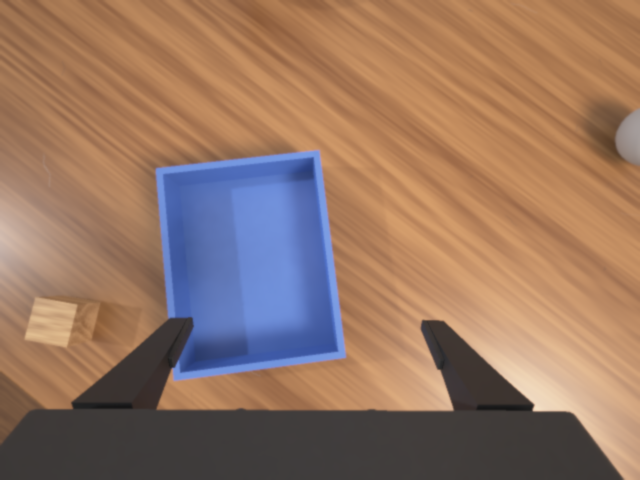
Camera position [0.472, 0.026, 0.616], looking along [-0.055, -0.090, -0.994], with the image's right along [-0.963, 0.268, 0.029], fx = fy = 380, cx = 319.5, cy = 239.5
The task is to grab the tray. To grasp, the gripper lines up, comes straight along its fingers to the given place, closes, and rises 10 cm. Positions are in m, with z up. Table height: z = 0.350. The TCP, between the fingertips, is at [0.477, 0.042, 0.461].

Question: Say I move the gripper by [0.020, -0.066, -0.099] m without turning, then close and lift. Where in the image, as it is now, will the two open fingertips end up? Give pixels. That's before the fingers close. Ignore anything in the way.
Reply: [184, 217] and [320, 219]

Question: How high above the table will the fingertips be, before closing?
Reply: 0.013 m

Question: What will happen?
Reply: A finger hits the tray on the way in.

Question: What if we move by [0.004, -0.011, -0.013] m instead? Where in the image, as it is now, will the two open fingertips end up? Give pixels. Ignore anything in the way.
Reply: [188, 294] and [397, 297]

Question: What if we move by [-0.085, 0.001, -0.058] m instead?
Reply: [373, 269] and [532, 271]

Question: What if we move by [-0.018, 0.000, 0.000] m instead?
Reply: [238, 308] and [463, 311]

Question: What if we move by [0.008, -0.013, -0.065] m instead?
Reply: [208, 290] and [367, 292]
